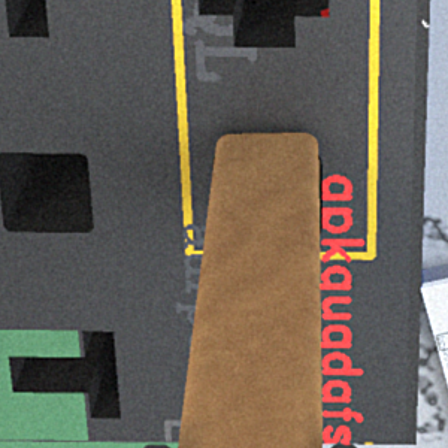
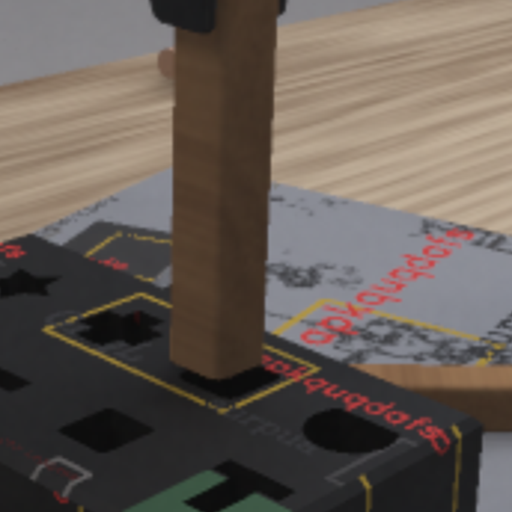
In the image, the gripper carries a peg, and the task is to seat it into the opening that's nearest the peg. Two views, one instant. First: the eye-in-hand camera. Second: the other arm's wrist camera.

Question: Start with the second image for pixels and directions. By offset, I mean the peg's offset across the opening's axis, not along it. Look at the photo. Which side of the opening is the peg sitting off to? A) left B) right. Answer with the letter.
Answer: A
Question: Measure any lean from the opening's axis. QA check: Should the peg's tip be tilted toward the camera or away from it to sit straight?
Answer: The tip should be tilted 2° away from the camera.
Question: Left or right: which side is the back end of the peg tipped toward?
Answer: Right
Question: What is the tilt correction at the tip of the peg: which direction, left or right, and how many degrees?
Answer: Right, 2°
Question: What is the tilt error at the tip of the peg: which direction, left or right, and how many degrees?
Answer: Left, 2°
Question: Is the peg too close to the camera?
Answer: No.
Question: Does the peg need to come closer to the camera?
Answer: Yes.
